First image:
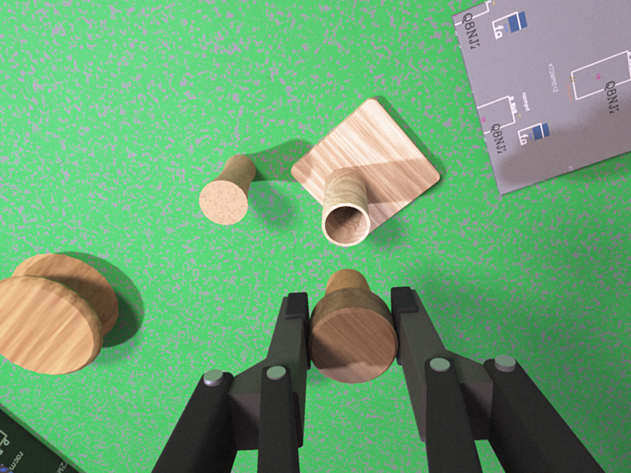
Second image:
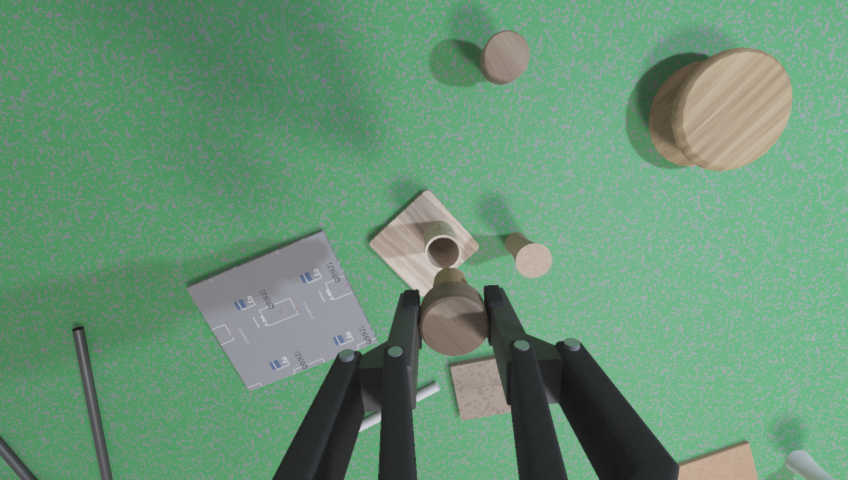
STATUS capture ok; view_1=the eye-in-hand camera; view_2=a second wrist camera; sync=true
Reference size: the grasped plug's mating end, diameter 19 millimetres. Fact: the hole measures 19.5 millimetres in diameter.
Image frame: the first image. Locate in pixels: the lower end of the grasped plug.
[347, 287]
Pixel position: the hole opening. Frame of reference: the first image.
[345, 225]
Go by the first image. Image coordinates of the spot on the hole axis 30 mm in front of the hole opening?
[346, 258]
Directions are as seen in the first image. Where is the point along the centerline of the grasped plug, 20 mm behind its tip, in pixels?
[349, 314]
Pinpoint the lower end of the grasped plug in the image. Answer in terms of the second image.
[449, 281]
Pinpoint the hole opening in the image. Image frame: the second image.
[443, 252]
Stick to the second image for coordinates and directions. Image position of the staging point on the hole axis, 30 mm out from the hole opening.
[446, 268]
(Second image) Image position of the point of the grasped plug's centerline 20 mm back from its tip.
[451, 302]
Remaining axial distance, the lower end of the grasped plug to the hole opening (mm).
50.9 mm
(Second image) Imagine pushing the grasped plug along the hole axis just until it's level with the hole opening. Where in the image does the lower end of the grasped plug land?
[443, 252]
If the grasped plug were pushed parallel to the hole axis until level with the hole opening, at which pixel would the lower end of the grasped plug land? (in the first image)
[345, 225]
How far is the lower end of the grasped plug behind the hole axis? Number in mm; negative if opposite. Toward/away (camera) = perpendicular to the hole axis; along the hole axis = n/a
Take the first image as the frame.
0.0
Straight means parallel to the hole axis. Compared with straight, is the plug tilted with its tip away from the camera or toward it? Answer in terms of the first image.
It's tilted with its tip away from the camera.
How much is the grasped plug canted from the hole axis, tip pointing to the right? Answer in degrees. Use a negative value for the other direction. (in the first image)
-2.0
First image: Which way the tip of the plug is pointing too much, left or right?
It points too much to the left.
